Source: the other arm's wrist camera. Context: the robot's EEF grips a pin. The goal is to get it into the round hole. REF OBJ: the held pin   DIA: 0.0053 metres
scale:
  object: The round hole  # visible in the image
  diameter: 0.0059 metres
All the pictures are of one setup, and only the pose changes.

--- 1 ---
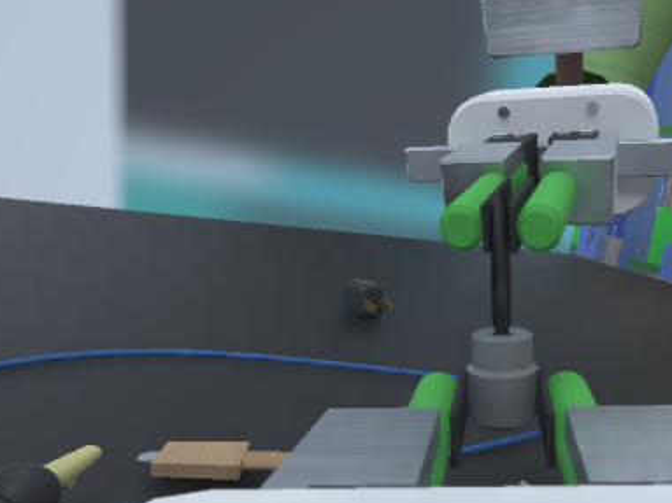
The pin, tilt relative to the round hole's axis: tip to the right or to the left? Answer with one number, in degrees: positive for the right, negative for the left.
0
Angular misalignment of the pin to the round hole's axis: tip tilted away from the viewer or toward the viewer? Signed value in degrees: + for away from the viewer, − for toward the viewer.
0
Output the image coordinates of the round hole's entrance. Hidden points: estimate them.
(501, 333)
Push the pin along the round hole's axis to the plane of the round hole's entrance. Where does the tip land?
(501, 333)

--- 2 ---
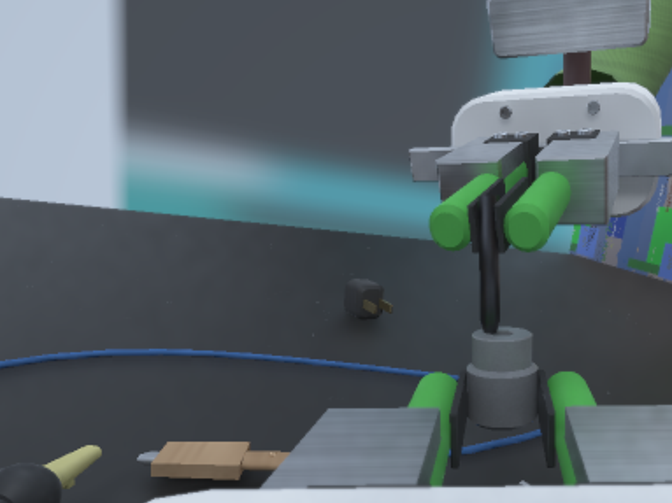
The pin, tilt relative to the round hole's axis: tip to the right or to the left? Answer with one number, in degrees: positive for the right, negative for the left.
0
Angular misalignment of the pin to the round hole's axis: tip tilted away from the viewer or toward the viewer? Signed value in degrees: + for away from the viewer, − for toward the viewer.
0
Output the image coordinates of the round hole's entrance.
(501, 333)
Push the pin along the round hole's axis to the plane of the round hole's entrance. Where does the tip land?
(490, 332)

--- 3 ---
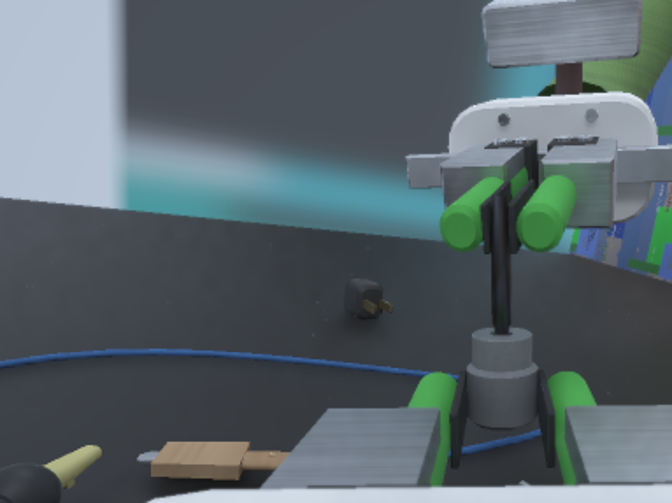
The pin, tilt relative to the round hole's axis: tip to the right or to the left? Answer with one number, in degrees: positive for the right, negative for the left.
0
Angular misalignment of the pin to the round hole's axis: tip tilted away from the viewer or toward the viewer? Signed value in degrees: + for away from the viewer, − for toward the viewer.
0
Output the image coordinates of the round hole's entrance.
(501, 333)
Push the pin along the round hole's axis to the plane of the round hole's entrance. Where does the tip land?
(501, 333)

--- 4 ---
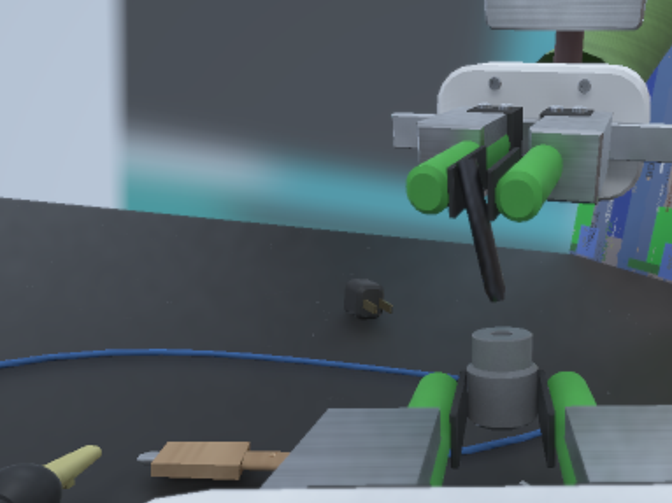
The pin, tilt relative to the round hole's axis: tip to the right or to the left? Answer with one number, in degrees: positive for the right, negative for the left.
+12
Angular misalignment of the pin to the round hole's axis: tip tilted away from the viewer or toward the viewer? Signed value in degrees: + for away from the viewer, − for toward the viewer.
-3
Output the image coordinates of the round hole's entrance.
(501, 333)
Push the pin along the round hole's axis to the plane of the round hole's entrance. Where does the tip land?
(498, 336)

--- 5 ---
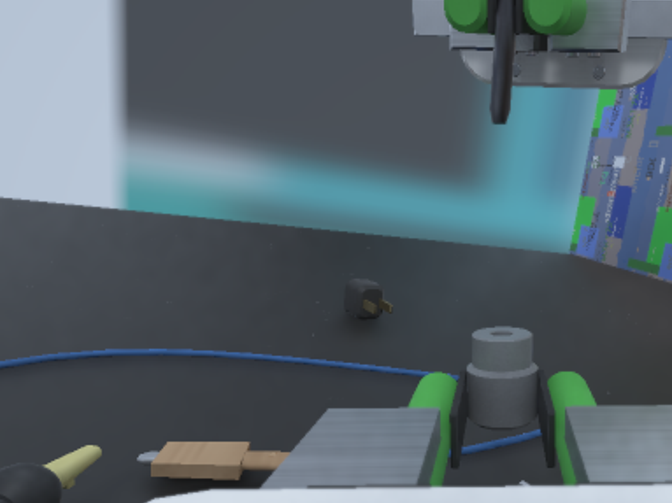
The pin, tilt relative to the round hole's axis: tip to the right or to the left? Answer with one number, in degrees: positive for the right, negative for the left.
-5
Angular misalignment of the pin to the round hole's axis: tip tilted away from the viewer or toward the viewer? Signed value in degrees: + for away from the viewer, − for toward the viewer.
+1
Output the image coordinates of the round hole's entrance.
(501, 333)
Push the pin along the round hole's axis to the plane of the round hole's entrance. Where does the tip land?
(500, 328)

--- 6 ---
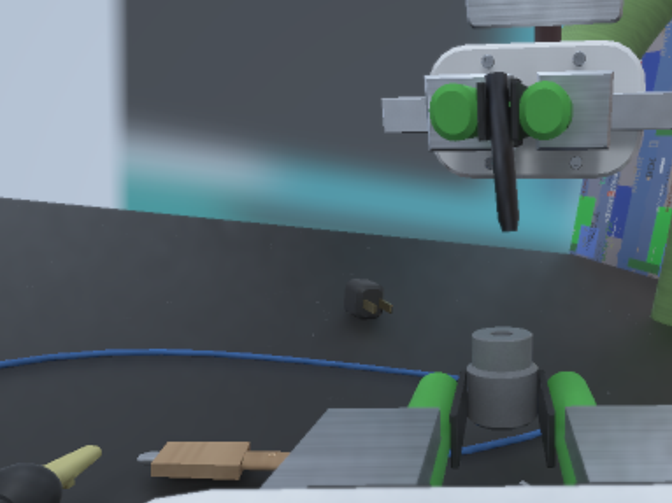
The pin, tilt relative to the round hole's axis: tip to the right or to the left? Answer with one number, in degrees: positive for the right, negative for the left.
+5
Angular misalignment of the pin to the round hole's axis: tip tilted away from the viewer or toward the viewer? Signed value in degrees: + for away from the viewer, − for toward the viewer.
-1
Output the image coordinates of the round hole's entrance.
(501, 333)
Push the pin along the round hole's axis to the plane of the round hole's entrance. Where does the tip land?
(510, 339)

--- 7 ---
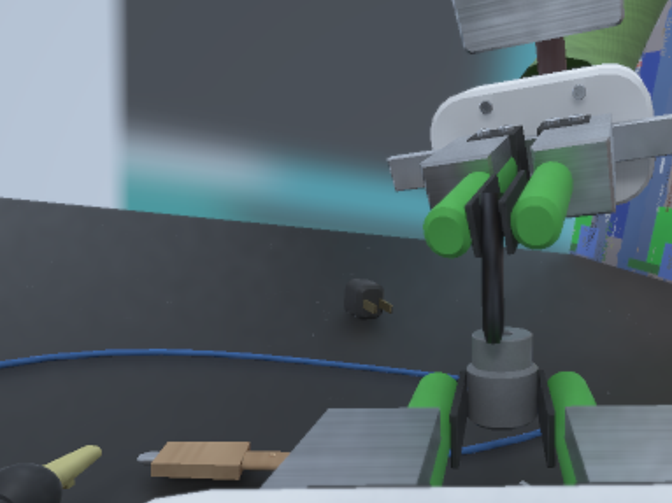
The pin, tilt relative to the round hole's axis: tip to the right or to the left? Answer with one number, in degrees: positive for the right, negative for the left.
0
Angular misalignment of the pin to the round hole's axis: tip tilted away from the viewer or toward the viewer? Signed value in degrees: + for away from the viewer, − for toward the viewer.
+1
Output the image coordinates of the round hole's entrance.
(501, 333)
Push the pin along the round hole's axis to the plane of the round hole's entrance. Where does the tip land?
(493, 343)

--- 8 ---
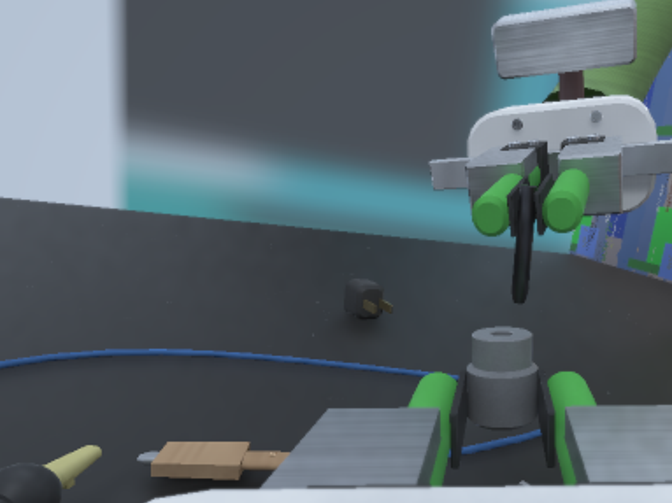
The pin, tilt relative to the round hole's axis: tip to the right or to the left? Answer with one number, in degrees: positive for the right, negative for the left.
-5
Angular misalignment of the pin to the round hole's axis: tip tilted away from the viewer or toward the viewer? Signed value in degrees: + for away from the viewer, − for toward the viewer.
+5
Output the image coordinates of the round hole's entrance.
(501, 333)
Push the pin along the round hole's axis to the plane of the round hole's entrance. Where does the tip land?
(518, 314)
